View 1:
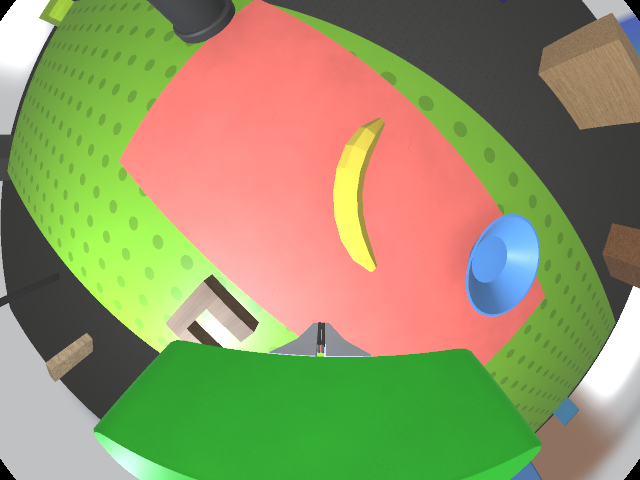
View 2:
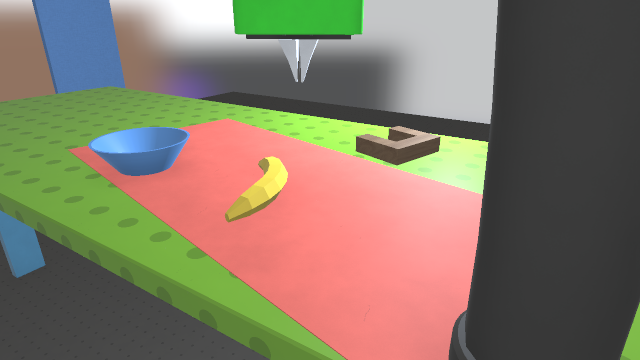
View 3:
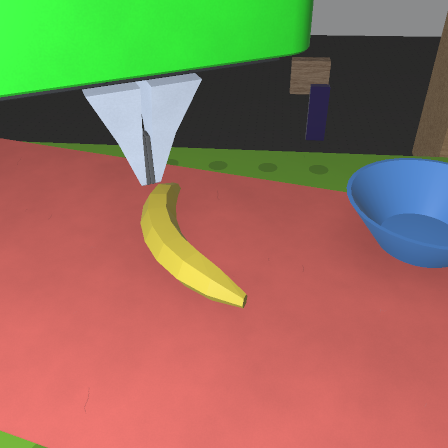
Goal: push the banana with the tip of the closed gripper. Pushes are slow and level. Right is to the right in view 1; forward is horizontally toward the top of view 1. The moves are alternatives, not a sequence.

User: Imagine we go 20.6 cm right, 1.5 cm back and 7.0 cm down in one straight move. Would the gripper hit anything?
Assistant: No.

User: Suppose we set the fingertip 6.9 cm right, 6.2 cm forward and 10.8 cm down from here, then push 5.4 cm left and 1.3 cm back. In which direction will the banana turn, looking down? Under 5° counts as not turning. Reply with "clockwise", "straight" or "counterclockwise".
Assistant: clockwise

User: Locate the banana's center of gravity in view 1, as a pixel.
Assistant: [355, 193]
